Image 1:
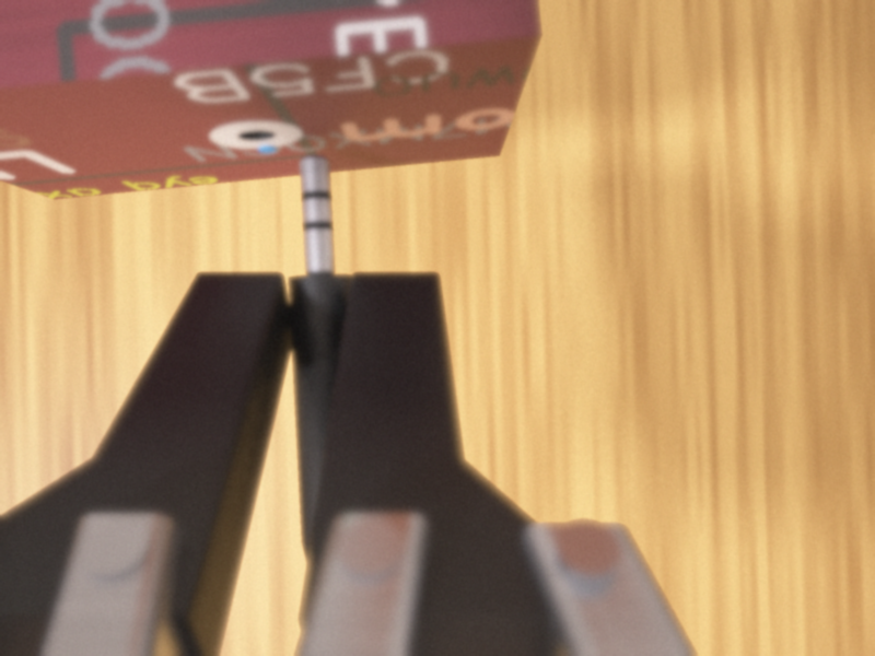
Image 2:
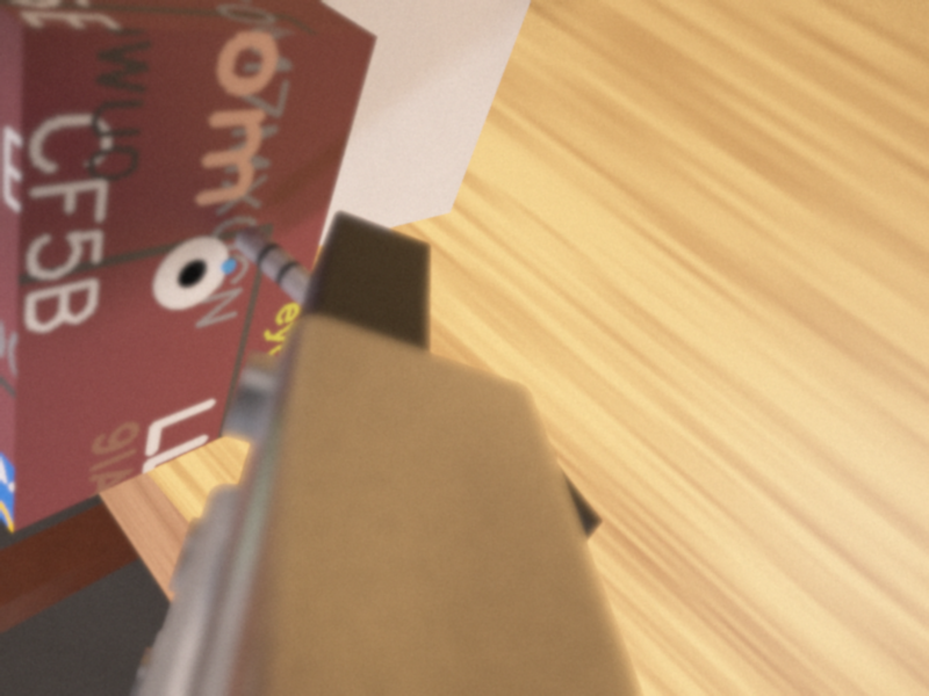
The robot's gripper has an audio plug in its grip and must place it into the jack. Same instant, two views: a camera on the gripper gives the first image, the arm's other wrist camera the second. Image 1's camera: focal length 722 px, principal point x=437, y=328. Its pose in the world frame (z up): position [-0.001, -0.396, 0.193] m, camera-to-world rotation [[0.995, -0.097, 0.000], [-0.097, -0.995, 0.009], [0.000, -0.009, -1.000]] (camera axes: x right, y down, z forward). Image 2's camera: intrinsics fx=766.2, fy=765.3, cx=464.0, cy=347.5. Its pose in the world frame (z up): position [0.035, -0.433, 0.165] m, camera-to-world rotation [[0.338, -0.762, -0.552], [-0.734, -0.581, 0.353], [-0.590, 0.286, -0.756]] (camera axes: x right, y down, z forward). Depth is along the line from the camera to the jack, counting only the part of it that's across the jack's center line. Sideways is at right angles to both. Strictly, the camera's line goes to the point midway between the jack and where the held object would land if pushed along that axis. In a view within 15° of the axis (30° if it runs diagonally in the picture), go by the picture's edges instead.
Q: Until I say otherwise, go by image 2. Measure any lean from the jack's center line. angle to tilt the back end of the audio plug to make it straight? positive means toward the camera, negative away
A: +2°
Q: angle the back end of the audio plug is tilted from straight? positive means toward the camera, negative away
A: -2°
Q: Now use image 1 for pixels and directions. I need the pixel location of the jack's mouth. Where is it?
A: x=256, y=135
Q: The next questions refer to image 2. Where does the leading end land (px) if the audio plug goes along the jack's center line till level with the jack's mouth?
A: x=236, y=227
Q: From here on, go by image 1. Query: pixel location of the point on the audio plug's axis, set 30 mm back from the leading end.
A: x=327, y=412
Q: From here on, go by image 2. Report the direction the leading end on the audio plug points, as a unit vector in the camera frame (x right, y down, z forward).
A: [-0.72, -0.61, 0.32]
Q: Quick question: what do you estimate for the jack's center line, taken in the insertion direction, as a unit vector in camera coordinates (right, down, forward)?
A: [-0.73, -0.58, 0.35]
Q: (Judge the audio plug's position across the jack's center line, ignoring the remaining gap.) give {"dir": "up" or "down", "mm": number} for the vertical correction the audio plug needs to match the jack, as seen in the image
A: {"dir": "down", "mm": 7.4}
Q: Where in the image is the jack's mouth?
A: x=192, y=273
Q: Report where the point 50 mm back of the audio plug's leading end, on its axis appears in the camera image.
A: x=571, y=526
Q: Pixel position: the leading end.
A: x=245, y=235
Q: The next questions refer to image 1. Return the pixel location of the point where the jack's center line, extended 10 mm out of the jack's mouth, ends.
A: x=265, y=225
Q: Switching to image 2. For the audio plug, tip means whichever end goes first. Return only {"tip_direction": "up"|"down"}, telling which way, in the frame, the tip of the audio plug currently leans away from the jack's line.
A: {"tip_direction": "up"}
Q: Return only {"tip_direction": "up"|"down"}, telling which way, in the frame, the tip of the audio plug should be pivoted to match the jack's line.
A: {"tip_direction": "down"}
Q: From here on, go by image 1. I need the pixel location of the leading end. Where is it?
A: x=314, y=157
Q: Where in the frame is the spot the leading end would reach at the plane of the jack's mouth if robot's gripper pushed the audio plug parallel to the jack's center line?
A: x=313, y=143
